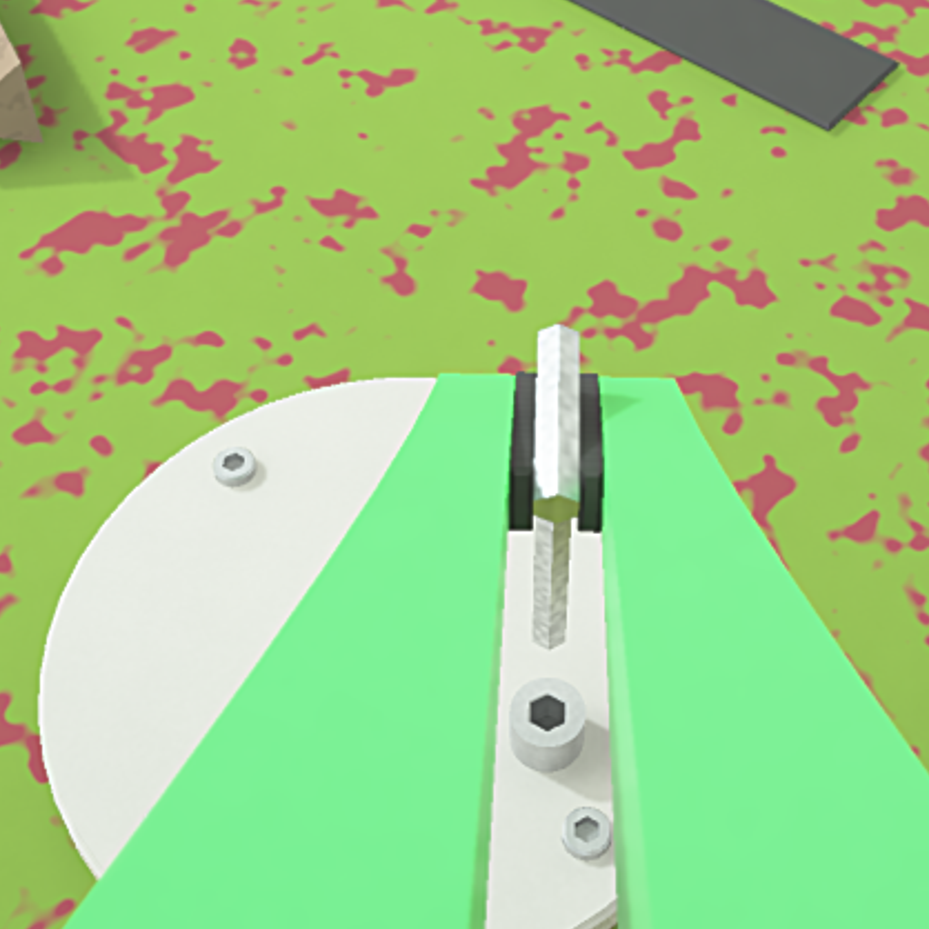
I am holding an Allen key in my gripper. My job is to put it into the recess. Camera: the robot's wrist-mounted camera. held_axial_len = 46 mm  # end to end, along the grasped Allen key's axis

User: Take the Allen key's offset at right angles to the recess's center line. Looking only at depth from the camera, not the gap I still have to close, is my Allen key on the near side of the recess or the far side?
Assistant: It's on the far side.
